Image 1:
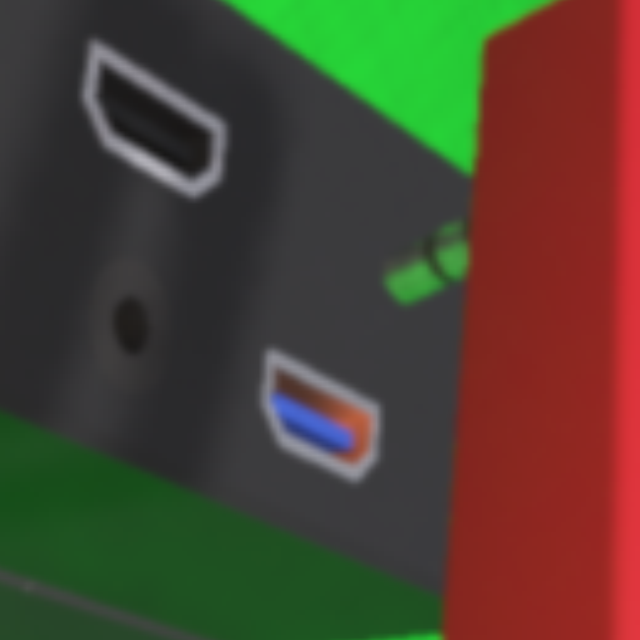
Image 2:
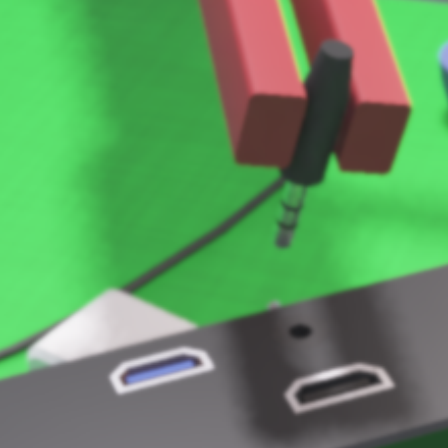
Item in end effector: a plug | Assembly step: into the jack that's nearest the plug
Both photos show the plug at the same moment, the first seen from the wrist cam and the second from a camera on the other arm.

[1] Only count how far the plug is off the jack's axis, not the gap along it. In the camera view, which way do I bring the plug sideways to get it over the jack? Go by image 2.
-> To the right
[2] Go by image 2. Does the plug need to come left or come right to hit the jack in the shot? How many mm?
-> Right, 3.1 mm
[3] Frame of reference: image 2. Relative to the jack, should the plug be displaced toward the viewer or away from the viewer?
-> Away from the viewer
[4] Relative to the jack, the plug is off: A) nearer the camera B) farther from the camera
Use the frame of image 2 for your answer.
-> A
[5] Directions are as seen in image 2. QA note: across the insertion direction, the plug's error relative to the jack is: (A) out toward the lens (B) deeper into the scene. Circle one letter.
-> A
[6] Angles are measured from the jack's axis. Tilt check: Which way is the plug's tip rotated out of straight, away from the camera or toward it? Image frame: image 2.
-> The tip is rotated 4° away from the camera.
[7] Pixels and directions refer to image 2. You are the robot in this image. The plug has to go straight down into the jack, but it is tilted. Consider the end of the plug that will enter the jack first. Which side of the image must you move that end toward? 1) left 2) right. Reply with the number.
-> 2
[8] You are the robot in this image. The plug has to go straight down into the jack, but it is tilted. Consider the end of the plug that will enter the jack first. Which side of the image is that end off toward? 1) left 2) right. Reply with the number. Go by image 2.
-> 1
